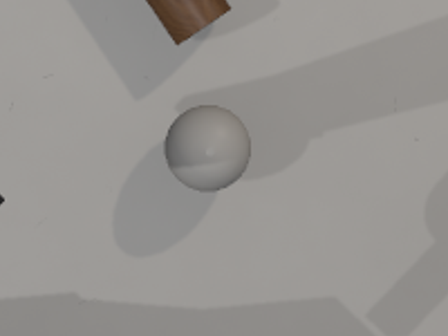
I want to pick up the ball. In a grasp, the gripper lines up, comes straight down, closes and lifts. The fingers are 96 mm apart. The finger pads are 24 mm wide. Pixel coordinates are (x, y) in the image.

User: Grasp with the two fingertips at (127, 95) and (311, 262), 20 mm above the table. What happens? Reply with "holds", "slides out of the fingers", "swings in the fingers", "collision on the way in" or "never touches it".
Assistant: holds
